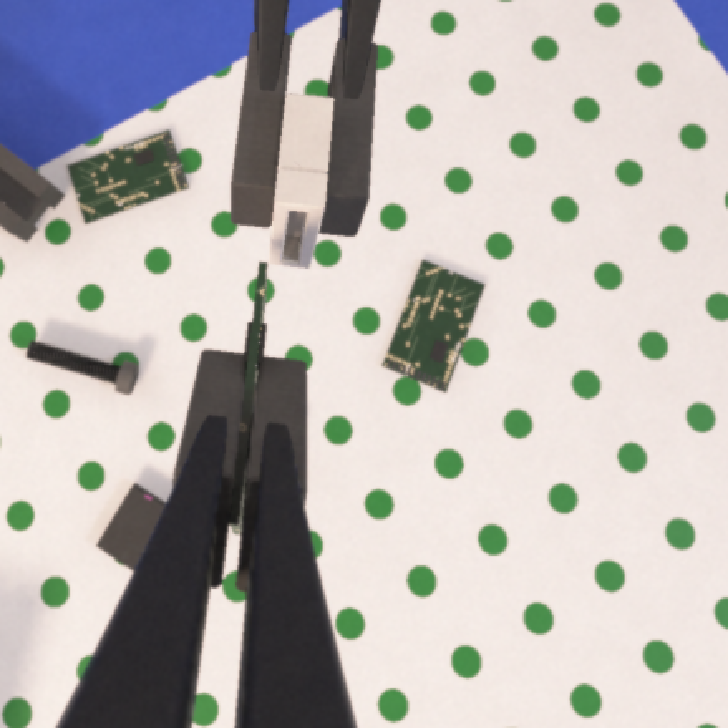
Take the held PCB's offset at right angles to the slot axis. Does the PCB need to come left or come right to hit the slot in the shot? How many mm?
Right, 5 mm
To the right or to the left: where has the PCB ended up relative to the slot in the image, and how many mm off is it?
To the left, 5 mm
